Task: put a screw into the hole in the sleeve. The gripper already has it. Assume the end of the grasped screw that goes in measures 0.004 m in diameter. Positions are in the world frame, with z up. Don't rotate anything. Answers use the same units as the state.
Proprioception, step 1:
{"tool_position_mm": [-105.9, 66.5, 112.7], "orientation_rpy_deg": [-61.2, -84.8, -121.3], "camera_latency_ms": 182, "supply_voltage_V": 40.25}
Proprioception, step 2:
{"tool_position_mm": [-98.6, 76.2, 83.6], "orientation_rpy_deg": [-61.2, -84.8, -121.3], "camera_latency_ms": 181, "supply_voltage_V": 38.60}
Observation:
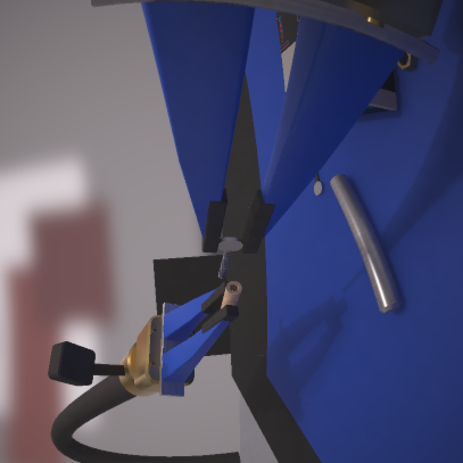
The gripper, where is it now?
[-98.6, 76.2, 83.6]
